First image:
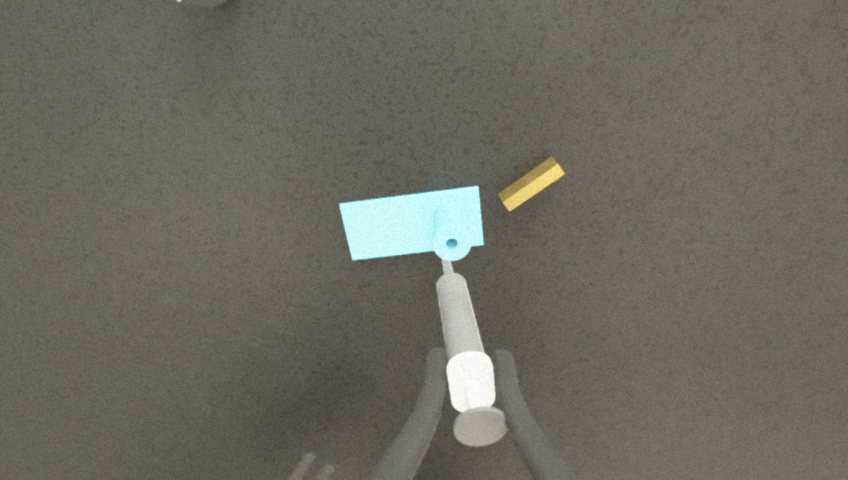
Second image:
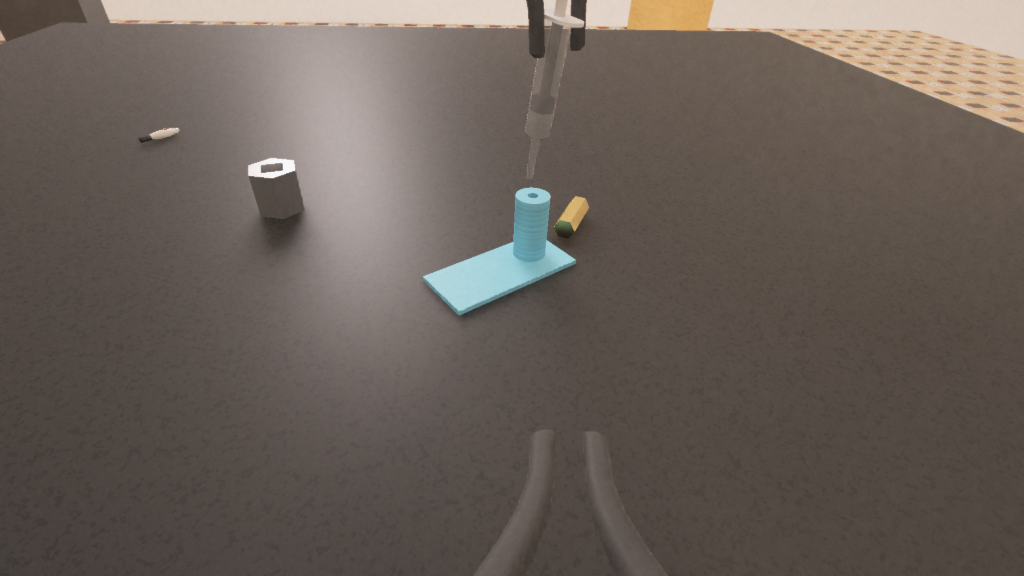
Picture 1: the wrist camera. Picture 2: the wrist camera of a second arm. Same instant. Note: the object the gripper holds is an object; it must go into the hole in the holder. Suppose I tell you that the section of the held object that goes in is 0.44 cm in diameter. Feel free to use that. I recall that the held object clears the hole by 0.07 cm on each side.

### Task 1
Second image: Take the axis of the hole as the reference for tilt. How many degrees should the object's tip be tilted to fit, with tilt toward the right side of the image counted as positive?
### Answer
7°
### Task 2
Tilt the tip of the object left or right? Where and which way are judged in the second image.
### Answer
Right
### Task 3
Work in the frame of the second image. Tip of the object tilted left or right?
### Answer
Left
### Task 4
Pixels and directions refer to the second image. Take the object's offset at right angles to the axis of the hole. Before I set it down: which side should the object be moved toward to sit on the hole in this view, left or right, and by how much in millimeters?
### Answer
Right, 3 millimeters
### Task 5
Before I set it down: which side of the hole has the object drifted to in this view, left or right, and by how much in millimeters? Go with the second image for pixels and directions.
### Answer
Left, 3 millimeters
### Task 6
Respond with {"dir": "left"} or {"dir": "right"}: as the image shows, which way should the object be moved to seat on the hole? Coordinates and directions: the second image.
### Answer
{"dir": "right"}
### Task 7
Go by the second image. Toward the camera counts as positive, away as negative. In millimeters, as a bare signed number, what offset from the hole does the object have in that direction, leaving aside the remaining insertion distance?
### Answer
3
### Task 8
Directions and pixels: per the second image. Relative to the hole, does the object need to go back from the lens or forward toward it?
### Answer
Back from the lens, 3 mm.
